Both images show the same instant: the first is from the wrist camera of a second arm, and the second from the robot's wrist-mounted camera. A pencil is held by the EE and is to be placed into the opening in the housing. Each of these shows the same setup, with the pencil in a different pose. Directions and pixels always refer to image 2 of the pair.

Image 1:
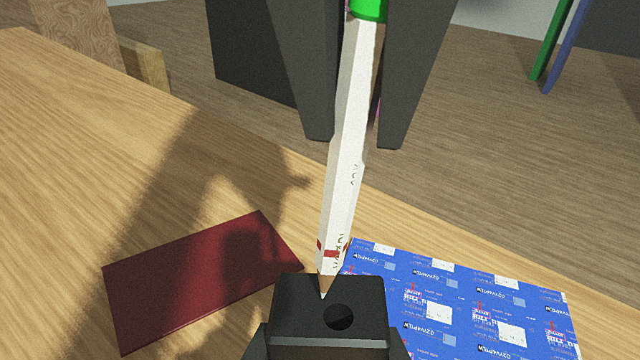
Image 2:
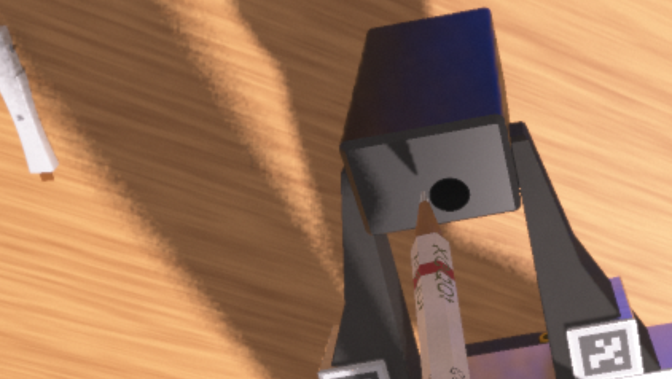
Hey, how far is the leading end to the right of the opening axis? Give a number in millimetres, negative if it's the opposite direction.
-5.8

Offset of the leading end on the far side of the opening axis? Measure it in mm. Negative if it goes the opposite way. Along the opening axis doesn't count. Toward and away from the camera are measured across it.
-2.8

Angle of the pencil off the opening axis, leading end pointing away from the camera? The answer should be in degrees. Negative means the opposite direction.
-4

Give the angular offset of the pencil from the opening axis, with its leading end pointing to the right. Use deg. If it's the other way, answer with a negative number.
-6
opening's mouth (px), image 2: (449, 194)

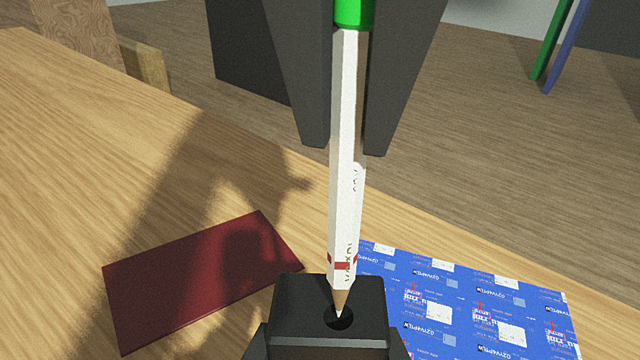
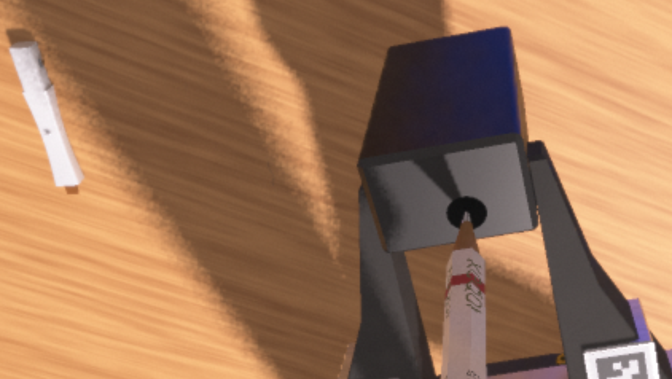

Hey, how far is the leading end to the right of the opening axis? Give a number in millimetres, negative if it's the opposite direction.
0.0

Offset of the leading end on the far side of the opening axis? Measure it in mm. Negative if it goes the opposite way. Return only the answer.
0.0

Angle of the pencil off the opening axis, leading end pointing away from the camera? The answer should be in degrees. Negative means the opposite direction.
0

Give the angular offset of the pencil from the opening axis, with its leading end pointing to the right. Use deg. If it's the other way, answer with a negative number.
0
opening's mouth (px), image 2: (466, 213)

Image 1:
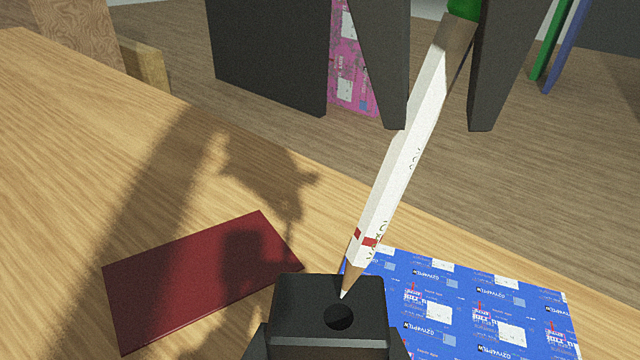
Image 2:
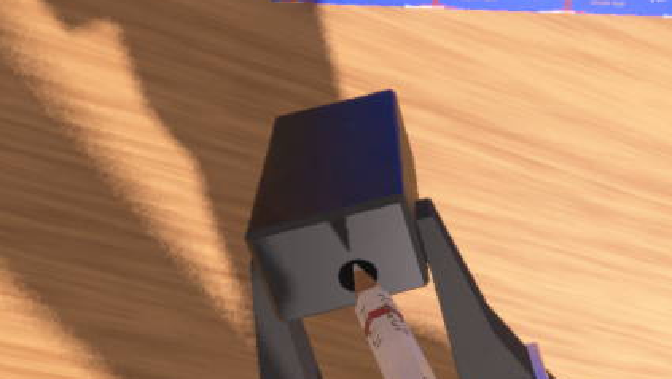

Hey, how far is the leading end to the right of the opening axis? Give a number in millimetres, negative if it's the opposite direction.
-0.7

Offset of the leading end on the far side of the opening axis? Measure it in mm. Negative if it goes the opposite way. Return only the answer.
-4.7

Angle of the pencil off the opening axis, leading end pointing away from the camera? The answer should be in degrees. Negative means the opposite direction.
8

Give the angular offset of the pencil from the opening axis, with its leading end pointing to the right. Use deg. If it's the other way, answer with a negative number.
-12
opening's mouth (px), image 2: (358, 276)

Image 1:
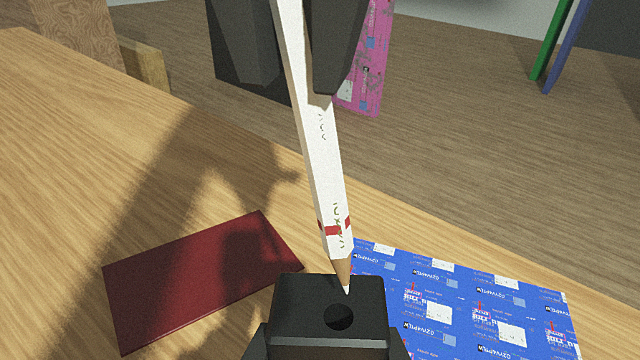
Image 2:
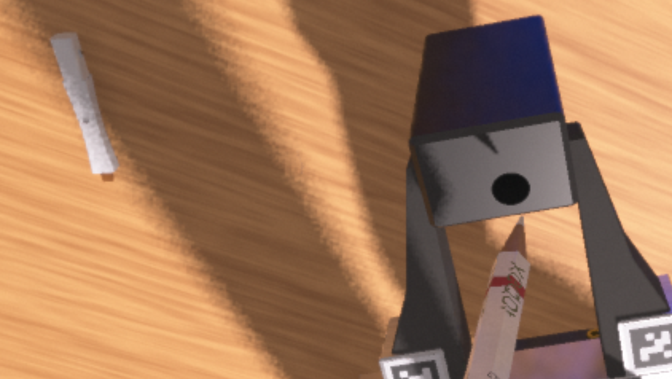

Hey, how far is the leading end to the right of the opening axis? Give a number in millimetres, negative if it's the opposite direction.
2.0

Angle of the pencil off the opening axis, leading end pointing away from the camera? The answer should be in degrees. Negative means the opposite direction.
1

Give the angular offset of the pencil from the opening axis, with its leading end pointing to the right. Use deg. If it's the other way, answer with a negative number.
10
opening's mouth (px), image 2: (510, 189)
